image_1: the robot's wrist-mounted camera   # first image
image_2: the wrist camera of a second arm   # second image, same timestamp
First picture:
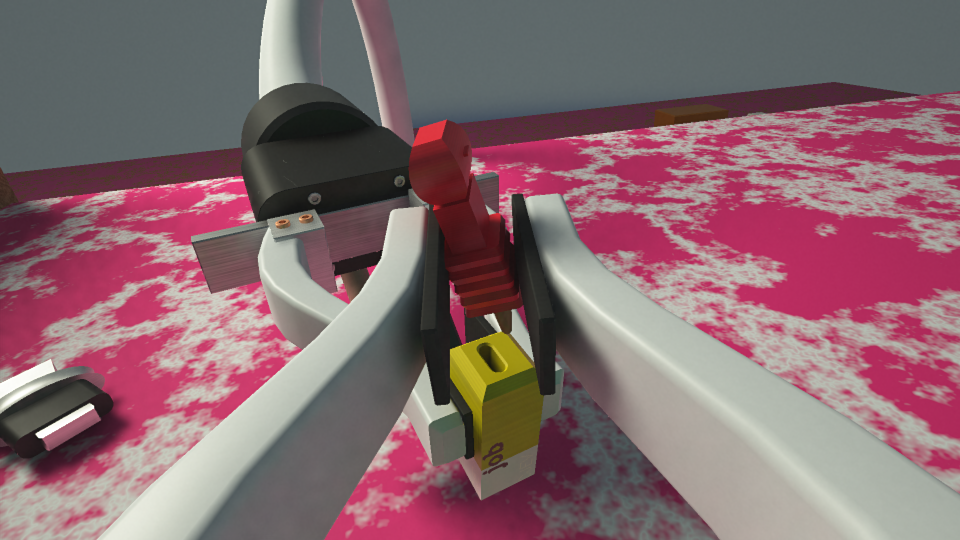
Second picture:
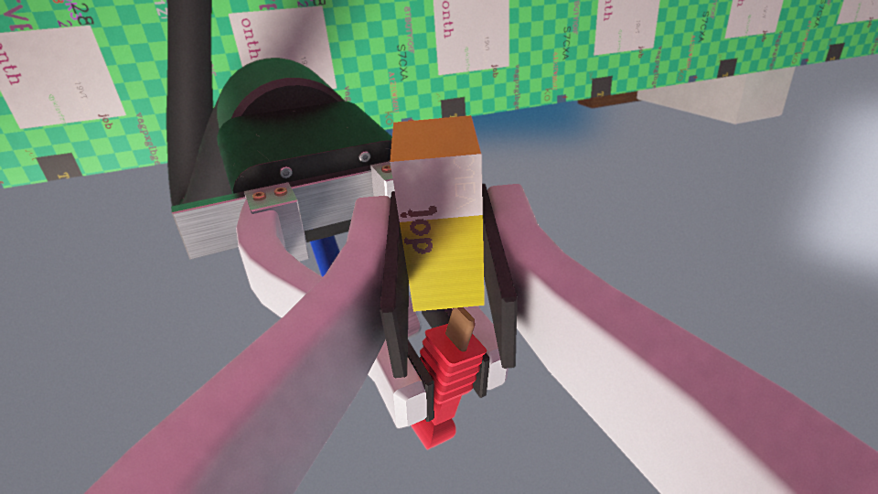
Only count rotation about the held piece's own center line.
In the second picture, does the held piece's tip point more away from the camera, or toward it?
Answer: Toward
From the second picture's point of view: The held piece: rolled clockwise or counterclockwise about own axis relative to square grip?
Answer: Counterclockwise
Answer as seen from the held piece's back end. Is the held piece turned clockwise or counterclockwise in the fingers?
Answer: Clockwise
